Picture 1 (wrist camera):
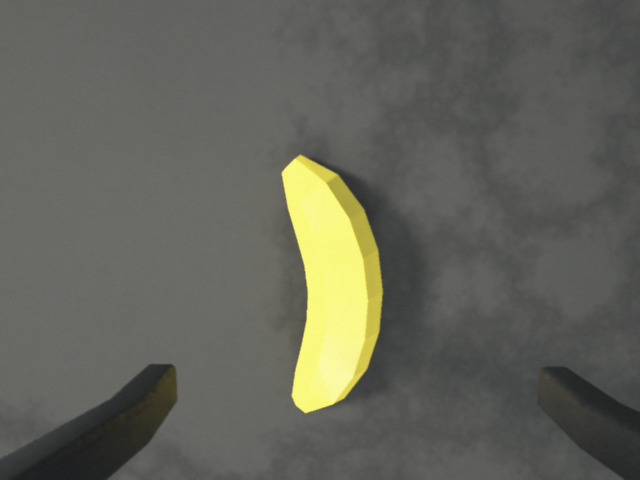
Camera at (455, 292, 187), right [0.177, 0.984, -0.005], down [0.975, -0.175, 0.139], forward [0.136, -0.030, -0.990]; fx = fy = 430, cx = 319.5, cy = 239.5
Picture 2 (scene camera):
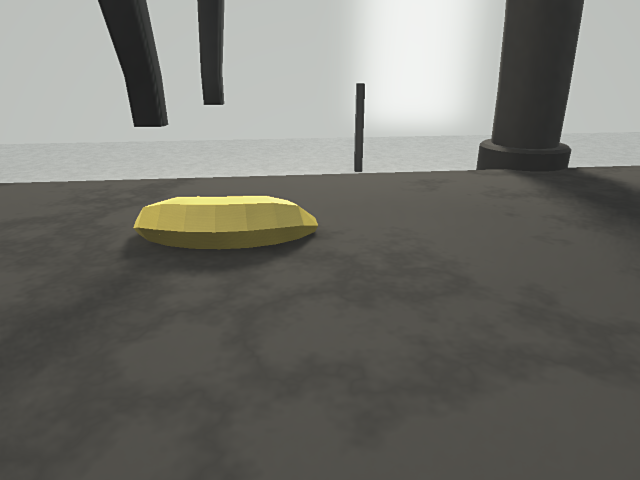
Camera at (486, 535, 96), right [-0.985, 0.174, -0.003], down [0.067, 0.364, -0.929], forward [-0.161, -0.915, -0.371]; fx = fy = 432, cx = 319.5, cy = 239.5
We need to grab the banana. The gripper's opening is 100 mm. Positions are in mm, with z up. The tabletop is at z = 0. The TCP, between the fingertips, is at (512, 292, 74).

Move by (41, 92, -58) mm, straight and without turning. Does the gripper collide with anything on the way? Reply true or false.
false
